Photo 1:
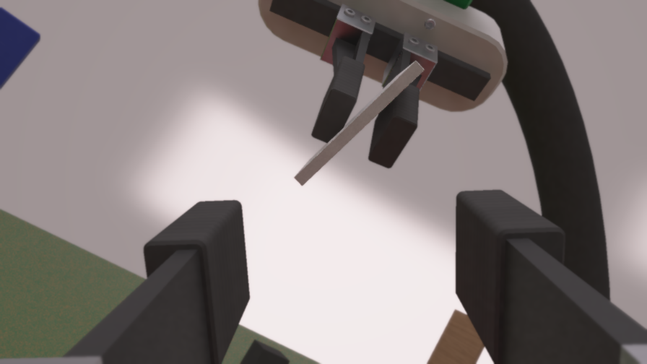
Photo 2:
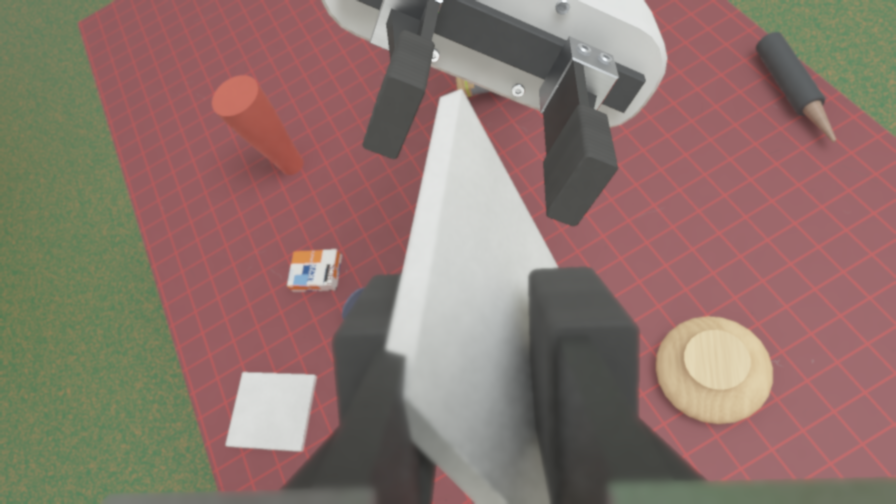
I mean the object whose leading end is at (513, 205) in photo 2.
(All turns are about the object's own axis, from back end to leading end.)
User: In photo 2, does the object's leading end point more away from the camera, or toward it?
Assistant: Away

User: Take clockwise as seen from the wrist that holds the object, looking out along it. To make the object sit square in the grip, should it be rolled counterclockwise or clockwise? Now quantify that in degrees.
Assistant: Clockwise, 23 deg

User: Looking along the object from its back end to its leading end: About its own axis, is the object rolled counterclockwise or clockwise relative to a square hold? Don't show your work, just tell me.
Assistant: Counterclockwise

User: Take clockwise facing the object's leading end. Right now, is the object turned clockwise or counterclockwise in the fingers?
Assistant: Clockwise
